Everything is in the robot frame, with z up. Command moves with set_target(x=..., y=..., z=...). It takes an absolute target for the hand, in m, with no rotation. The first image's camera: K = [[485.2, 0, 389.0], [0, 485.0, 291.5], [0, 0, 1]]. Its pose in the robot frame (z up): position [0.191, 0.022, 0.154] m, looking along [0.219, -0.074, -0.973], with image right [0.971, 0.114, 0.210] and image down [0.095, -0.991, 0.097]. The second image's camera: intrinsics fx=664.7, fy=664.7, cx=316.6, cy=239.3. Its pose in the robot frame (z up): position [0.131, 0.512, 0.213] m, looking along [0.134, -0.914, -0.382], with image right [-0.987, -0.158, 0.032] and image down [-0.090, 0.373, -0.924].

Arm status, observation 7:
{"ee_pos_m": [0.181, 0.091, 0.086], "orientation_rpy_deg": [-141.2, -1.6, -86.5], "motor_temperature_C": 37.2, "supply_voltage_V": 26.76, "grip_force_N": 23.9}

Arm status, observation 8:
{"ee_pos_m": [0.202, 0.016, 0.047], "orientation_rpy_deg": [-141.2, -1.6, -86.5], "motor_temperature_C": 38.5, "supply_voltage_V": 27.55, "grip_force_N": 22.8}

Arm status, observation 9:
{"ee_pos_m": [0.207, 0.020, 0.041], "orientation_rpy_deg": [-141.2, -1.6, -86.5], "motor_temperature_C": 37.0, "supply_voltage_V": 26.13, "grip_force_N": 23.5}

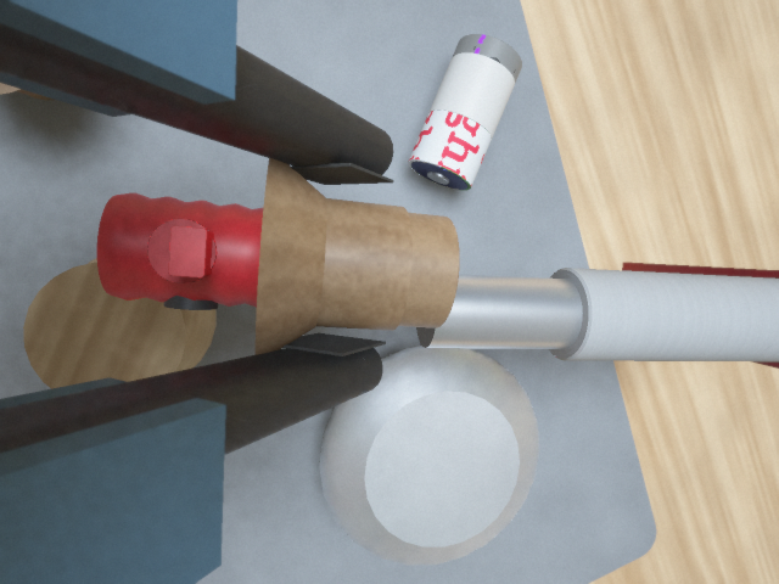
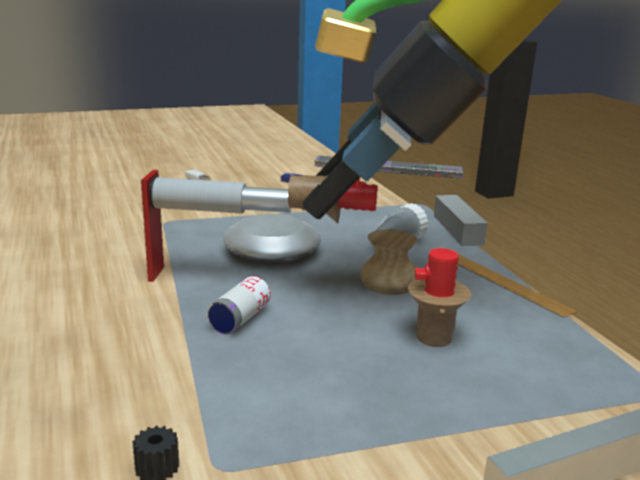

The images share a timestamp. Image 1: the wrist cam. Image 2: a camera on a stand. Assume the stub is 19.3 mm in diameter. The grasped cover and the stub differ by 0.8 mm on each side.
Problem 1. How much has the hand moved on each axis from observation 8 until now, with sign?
[0.005, 0.004, -0.006]

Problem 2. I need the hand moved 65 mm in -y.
set_target(x=0.207, y=-0.045, z=0.041)
